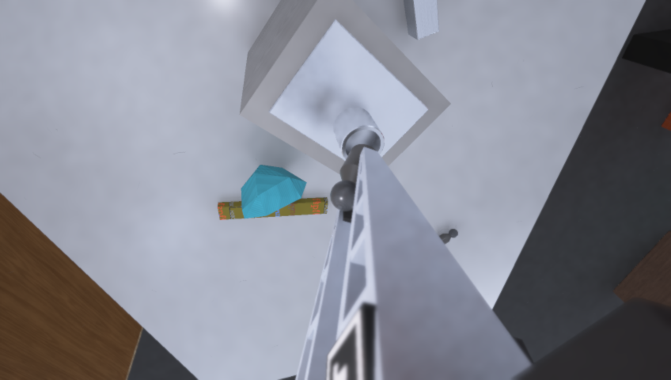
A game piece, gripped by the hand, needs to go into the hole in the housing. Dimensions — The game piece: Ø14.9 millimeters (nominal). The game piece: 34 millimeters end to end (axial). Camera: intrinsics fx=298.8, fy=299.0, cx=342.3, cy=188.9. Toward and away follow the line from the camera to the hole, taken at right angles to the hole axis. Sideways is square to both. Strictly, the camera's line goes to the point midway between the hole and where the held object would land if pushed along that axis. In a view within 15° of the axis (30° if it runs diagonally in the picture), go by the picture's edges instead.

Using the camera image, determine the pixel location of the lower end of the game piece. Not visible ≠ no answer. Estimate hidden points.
[365, 155]

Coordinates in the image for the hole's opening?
[363, 146]

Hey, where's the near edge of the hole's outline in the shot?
[356, 132]

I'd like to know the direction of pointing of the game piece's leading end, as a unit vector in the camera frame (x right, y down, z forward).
[0.36, -0.70, 0.62]

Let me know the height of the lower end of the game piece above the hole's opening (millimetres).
6.3 mm

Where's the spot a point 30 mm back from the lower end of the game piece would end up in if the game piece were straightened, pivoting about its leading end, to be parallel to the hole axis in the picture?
[384, 195]

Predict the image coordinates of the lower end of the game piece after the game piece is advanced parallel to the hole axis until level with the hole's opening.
[362, 149]

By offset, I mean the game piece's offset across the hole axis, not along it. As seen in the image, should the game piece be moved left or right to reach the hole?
Right

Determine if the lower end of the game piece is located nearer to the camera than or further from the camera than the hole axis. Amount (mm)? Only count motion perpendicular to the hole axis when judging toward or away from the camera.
further, 1.2 mm

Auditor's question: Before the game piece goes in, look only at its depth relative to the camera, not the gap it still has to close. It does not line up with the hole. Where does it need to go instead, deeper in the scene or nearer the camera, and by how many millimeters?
Nearer the camera, 1.2 mm

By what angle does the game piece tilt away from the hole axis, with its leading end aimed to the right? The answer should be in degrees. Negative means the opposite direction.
+33.5

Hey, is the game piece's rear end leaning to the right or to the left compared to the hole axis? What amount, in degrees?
left, 33.5 deg
